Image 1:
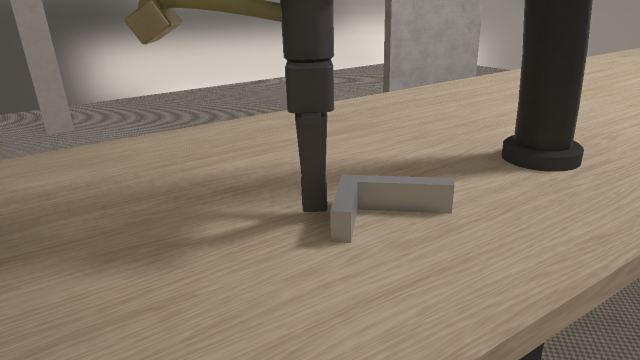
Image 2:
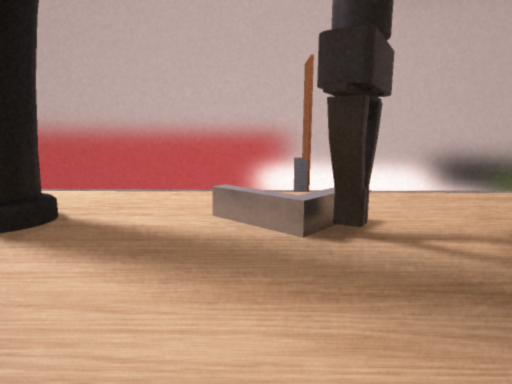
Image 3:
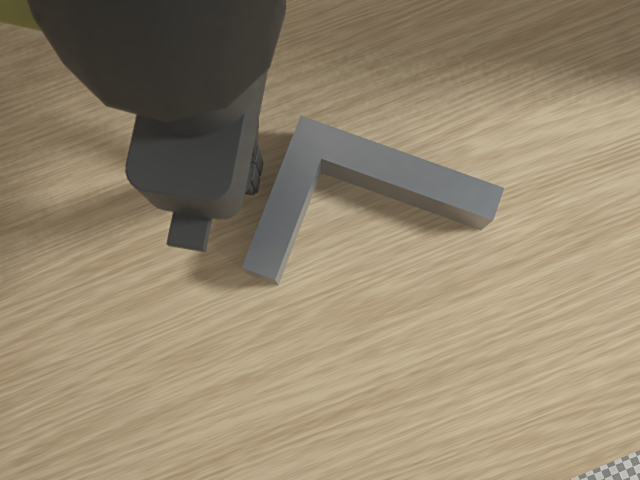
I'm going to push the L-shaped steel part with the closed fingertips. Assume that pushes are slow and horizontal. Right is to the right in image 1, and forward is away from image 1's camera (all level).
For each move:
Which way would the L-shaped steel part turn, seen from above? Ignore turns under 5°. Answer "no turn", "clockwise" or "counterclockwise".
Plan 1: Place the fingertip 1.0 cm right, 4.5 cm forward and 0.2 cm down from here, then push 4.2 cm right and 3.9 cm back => no turn
